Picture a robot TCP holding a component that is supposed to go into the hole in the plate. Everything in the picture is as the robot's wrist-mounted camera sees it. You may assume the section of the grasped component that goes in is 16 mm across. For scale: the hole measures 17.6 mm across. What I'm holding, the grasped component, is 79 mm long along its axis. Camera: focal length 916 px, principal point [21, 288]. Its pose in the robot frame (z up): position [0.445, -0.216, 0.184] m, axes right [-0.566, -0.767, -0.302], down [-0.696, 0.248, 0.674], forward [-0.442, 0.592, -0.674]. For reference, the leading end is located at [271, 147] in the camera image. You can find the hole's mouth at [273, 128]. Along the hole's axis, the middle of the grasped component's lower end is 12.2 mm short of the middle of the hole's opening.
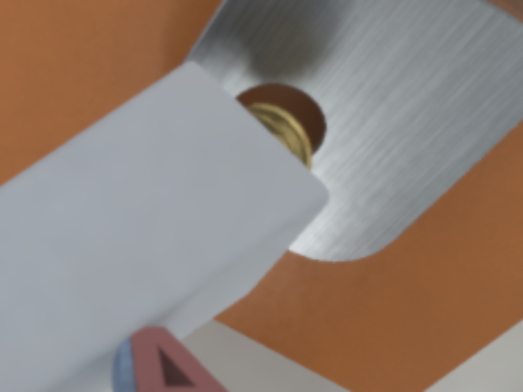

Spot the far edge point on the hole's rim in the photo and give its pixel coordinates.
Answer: [264, 168]

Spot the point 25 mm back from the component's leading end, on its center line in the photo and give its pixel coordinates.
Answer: [170, 216]

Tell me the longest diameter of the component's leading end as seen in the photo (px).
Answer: 90

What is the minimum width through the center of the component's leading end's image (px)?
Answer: 69

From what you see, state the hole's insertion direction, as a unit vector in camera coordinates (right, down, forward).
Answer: [0.30, -0.67, 0.67]

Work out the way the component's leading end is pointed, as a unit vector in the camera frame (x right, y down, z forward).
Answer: [0.73, -0.48, 0.50]

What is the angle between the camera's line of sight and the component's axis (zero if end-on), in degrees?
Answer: 43

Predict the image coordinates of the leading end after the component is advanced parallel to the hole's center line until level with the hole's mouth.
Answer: [280, 106]

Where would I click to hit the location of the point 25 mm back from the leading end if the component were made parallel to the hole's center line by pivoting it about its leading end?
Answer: [250, 248]

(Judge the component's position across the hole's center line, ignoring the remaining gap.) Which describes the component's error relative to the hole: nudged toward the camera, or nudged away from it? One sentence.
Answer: It's nudged toward the camera.

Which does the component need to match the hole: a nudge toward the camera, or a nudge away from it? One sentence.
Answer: It needs a nudge away from the camera.

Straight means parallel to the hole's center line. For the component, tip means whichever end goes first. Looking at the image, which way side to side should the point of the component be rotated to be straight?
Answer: Left

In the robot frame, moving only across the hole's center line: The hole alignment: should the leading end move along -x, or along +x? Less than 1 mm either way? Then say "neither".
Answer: -x

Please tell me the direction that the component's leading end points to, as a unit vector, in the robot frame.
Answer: [-0.30, -0.38, -0.88]

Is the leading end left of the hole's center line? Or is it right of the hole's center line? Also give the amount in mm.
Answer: 0.4 mm right

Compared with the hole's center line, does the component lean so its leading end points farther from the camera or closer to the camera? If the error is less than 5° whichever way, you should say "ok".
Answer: ok

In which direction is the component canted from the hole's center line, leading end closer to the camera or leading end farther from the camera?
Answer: Farther

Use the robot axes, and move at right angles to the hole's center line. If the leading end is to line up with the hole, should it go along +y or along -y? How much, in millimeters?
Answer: 2.9 mm +y

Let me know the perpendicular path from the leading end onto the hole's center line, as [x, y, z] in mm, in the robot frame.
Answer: [-3.3, 2.9, 0.0]

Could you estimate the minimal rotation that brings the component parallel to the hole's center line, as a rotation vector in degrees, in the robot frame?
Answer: [23, -18, 0]
